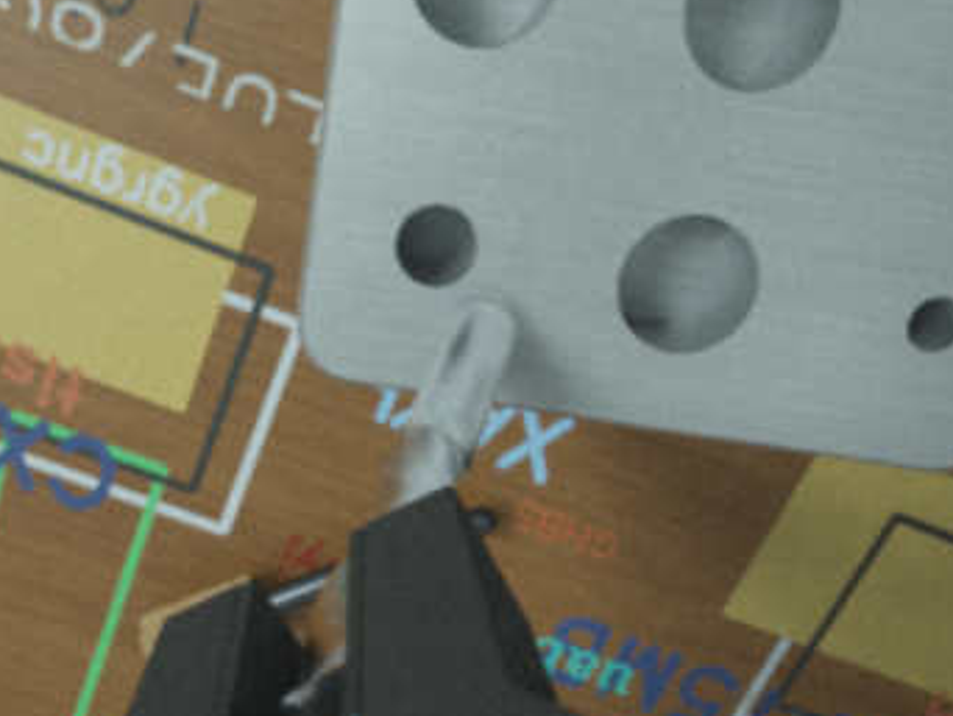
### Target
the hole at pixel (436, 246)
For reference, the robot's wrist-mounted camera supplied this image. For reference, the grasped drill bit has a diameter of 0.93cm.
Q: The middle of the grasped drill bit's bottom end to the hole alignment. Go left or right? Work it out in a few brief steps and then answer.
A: Leading end at (485, 330), hole at (436, 246)
Gap along the axis ≈ 2.2 mm
Pushed straight in, it lands at (484, 326)
Its miss has a component of 51.0 px right
Scale that way ≈ 6.87 px/mm
Offset = 51.0 / 6.87 = 7.4 mm
=> Left
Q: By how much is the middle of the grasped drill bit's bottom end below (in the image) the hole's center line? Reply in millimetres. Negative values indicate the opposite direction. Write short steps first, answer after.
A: Leading end at (485, 330), hole at (436, 246)
Gap along the axis ≈ 2.2 mm
Pushed straight in, it lands at (484, 326)
Its miss has a component of 79.8 px down in the image
Scale that way ≈ 6.81 px/mm
Offset = 79.8 / 6.81 = 11.7 mm
=> 11.7
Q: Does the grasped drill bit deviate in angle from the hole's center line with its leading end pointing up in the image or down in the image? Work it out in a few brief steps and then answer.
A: Leading end at (485, 330)
50 mm back along its center line: (409, 510)
If it were straight, that would be at (521, 454)
The difference has a component of 63.9 px down in the image
At about 8.91 px/mm, that's 63.9 / 8.91 = 7.2 mm
Its rear end leans asin(7.2 / 50) = 8° that way, so its leading end points up in the image
=> Up
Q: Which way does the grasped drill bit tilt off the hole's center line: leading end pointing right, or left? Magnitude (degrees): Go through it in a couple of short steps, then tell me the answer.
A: Leading end at (485, 330)
50 mm back along its center line: (409, 510)
If it were straight, that would be at (521, 454)
The difference has a component of 108.6 px left
At about 9.69 px/mm, that's 108.6 / 9.69 = 11.2 mm
Its rear end leans asin(11.2 / 50) = 13° that way, so its leading end points right
=> 13 degrees right
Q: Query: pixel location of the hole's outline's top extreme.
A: (437, 203)
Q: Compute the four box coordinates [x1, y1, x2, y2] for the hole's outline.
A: [394, 203, 478, 287]
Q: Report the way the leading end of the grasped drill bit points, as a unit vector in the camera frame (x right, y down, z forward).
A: [0.26, -0.49, 0.83]
